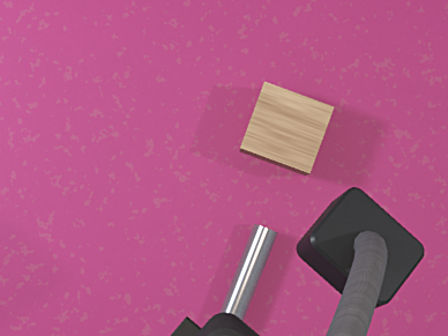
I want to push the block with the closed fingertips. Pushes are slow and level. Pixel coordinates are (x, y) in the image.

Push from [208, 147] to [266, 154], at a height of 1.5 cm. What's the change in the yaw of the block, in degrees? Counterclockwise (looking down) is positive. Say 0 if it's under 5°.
24
